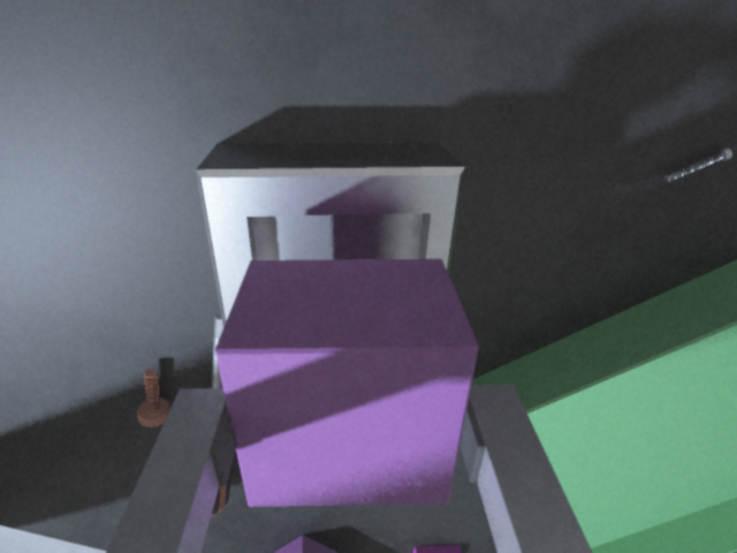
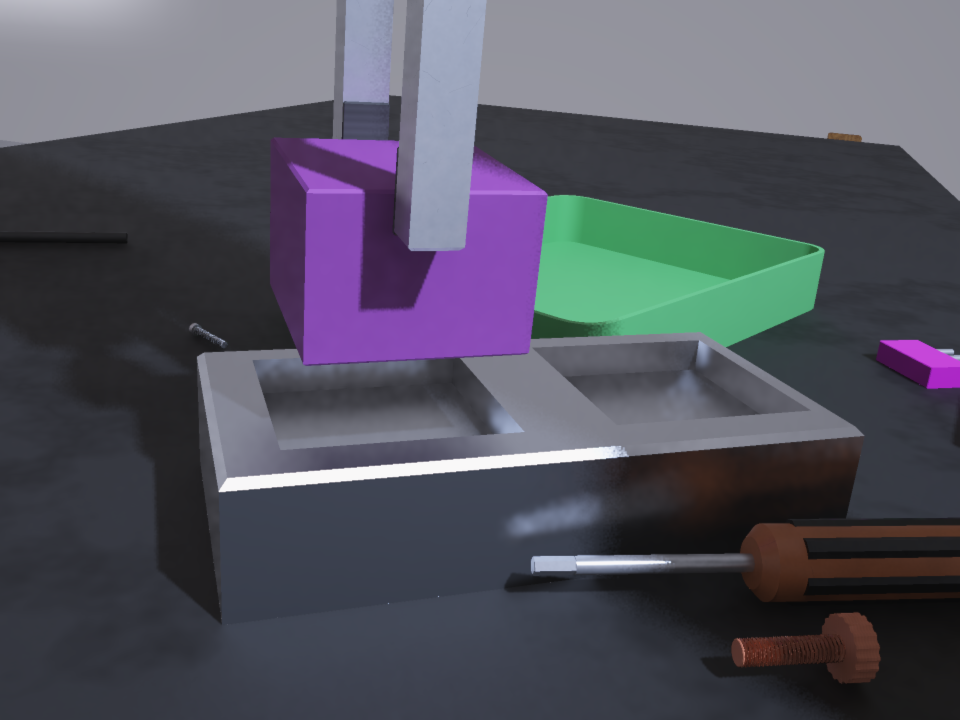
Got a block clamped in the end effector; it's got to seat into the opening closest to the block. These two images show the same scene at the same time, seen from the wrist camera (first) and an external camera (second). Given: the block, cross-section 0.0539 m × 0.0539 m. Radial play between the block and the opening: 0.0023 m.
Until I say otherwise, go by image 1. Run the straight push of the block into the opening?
Not yet. Swing the block's rear end 3.5° right, pivoting on its leading end. Shift the block 2.8 mm to the near side. Then push it straight in.
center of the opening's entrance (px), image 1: (340, 293)
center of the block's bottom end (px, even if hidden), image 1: (347, 334)
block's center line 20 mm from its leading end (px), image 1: (347, 379)
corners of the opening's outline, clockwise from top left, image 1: (246, 216), (431, 213), (415, 353), (264, 360)
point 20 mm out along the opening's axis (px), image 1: (343, 327)
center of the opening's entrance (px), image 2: (379, 393)
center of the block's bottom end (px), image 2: (391, 318)
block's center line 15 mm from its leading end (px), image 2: (395, 262)
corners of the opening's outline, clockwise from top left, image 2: (252, 360), (453, 351), (524, 431), (280, 450)
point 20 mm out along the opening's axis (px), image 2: (382, 320)
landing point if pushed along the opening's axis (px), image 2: (388, 391)
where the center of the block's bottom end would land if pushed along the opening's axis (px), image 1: (343, 299)
